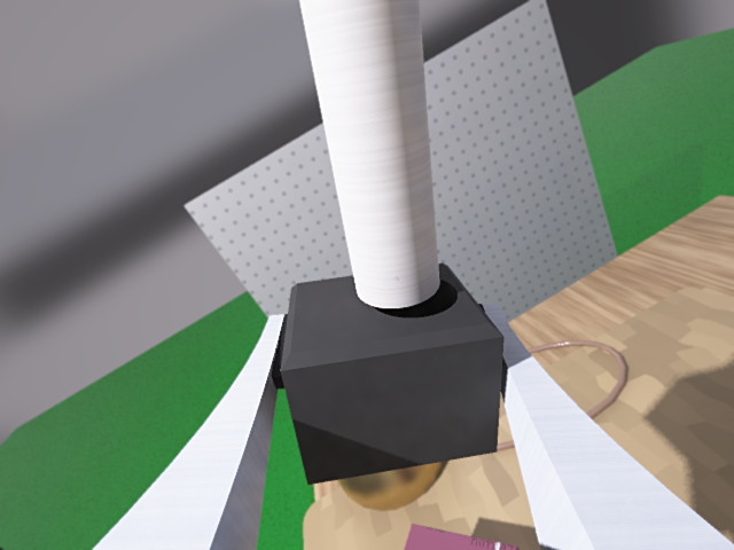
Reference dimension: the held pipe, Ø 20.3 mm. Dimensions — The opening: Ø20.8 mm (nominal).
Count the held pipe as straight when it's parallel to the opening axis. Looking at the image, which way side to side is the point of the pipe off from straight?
Right

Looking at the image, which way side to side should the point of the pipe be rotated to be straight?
Left

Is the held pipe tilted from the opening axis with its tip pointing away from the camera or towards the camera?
Away

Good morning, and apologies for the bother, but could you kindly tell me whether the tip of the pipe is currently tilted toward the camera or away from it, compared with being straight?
Away

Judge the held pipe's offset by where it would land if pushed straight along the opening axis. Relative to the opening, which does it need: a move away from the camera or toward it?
toward

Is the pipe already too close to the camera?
No
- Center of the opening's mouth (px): (413, 294)
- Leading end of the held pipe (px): (397, 284)
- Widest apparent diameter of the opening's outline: 88 px
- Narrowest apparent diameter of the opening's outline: 42 px
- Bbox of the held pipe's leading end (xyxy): [356, 264, 439, 308]
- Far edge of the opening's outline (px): (411, 276)
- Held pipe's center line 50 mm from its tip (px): (366, 52)
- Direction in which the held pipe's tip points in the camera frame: [0.15, 0.86, 0.48]
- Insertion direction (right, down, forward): [0.10, 0.90, 0.42]
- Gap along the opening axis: 1 mm
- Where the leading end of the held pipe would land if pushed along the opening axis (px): (398, 289)
